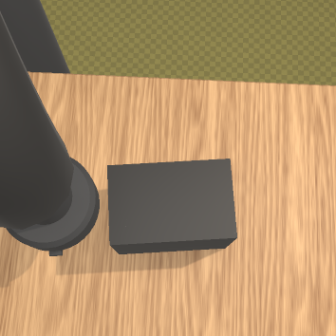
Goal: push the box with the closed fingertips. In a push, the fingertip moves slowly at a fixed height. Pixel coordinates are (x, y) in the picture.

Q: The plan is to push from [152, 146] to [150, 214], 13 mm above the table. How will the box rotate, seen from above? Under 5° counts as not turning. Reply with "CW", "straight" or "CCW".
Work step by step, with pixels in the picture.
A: In the picture, it goes mostly down.
The center of mass is at [170, 210]. Projected to the push's height, it's at [170, 215].
The push's line passes left of the center of mass.
Pushing down, left of the center of mass, turns it counterclockwise.
Answer: CCW
